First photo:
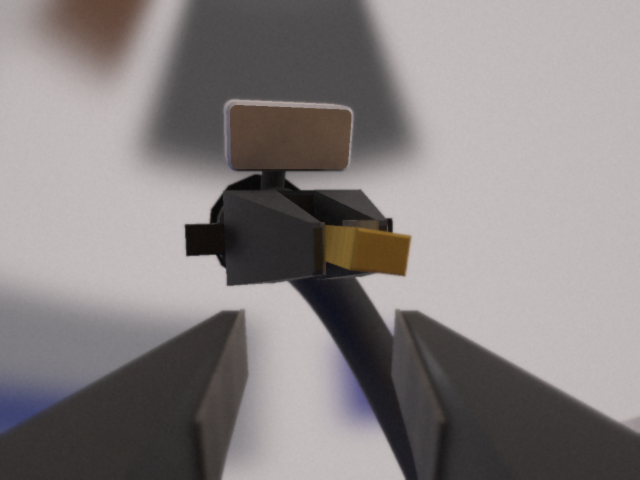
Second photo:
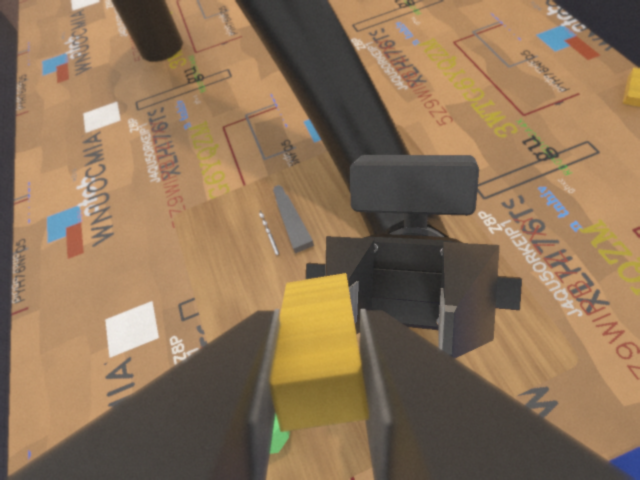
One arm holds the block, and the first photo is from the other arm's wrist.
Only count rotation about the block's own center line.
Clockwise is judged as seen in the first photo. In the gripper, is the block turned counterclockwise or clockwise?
clockwise
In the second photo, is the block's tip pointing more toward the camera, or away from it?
away
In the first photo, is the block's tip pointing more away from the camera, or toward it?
toward
